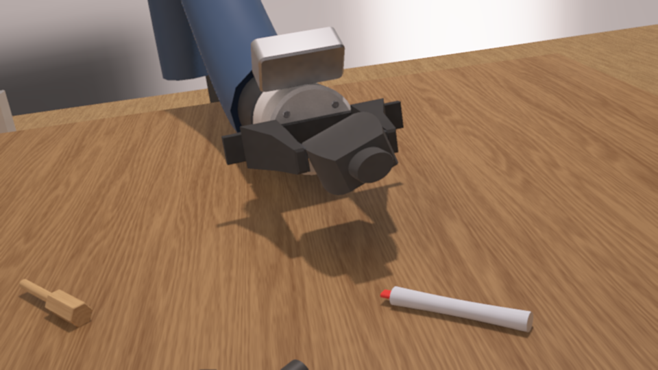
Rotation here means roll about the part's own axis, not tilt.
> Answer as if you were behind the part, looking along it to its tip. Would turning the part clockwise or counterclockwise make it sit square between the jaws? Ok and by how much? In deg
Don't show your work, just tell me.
18 degrees counterclockwise
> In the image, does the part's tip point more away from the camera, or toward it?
Toward
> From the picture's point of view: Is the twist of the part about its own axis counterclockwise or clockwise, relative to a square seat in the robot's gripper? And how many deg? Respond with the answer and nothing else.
18 degrees counterclockwise
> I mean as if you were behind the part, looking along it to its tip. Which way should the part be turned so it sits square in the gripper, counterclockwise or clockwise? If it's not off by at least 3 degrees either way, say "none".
Counterclockwise
